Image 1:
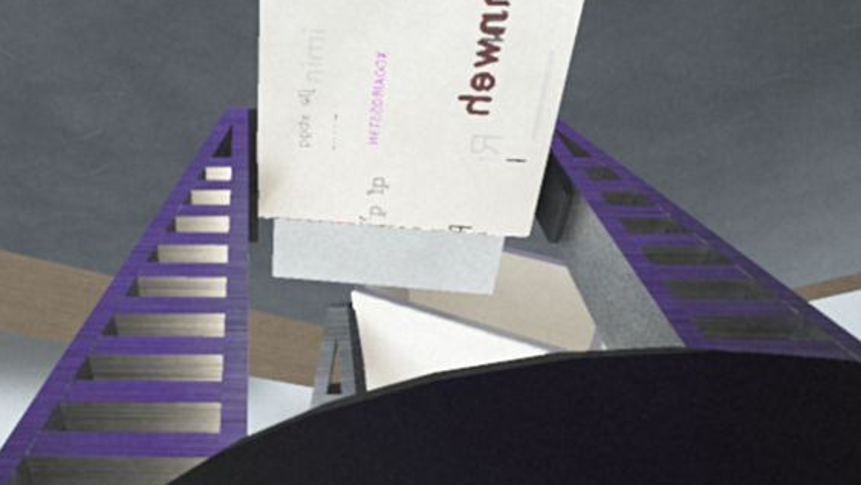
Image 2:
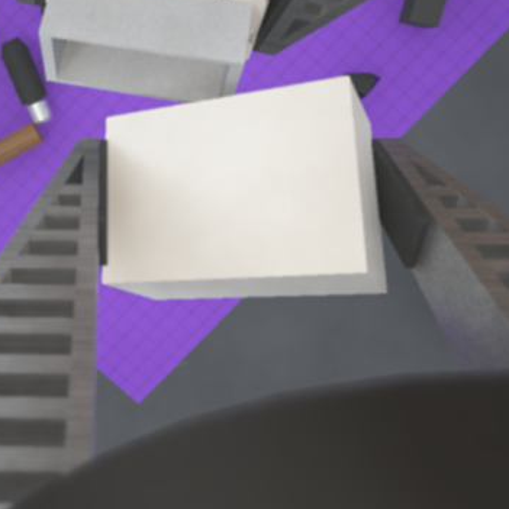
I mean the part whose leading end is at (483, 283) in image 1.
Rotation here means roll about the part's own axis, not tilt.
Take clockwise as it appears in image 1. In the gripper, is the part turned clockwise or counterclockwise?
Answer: Clockwise
